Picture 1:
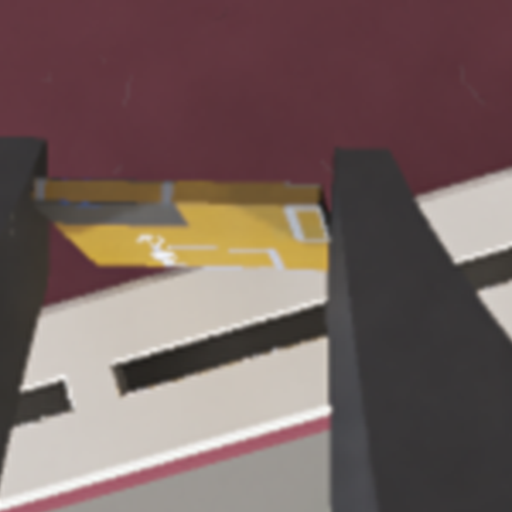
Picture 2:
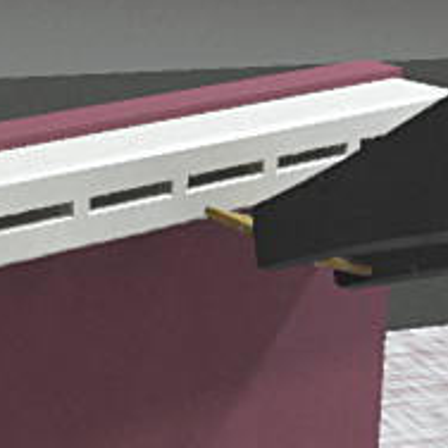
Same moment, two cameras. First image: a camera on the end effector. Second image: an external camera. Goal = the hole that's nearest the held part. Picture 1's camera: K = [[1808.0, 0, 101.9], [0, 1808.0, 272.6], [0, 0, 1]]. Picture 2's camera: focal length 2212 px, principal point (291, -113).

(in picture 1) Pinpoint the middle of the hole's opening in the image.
(235, 344)
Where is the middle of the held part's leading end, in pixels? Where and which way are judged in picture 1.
(216, 257)
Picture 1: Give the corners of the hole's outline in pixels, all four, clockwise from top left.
(110, 364), (351, 292), (361, 325), (120, 396)
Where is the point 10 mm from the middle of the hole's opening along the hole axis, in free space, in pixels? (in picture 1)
(234, 344)
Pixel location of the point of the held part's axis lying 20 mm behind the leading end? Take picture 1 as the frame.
(191, 220)
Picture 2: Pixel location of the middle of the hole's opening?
(226, 175)
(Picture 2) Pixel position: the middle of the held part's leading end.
(233, 217)
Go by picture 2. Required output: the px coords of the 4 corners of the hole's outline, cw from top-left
(188, 176), (264, 160), (263, 174), (187, 191)
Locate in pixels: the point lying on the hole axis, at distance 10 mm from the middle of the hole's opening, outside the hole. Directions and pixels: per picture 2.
(259, 184)
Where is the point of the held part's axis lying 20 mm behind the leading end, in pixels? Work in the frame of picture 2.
(301, 247)
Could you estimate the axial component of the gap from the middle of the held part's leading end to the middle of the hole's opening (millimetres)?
4
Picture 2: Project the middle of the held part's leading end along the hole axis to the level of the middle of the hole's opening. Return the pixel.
(222, 213)
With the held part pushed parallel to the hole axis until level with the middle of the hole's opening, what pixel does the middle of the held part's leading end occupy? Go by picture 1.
(217, 259)
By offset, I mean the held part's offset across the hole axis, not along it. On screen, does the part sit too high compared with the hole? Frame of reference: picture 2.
No
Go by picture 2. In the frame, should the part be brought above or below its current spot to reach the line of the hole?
Above
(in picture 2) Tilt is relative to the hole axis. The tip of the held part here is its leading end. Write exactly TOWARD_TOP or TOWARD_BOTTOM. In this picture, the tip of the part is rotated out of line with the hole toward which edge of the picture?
TOWARD_TOP
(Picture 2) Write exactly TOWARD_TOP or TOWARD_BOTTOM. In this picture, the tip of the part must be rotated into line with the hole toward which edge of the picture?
TOWARD_BOTTOM
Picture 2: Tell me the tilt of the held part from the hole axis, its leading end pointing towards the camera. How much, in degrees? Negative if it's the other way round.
5
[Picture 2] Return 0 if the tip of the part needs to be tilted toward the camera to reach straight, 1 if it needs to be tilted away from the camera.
1
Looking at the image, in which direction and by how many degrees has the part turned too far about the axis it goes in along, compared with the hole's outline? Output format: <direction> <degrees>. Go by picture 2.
clockwise 19
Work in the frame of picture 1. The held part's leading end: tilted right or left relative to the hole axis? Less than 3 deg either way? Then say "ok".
Right
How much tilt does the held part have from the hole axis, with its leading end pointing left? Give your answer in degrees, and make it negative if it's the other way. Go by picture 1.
-5
